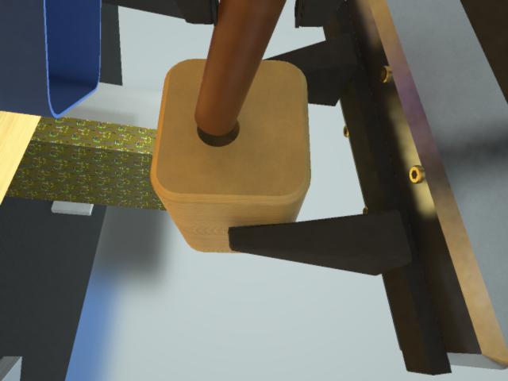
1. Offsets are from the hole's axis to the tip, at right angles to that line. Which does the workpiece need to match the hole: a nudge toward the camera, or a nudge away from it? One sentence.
It needs a nudge toward the camera.
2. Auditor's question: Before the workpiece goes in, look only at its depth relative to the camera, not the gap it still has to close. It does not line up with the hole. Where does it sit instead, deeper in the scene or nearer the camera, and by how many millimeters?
Deeper in the scene, 1.6 mm
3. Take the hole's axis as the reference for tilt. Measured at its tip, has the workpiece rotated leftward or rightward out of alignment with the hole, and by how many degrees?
Leftward, 15°
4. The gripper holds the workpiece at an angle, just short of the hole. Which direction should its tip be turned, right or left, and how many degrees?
Right, 15 degrees
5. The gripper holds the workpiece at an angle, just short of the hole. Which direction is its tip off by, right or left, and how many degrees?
Left, 15 degrees
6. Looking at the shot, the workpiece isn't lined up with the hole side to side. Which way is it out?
Left
